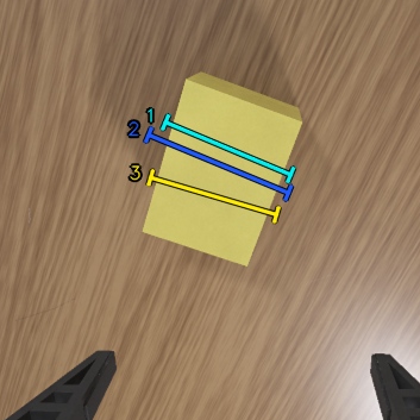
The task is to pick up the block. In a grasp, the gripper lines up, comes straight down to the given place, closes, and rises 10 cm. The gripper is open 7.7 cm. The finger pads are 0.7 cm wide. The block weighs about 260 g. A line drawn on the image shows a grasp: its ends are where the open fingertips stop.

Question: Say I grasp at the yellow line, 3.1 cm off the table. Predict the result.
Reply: It's held firmly, and lifts cleanly.
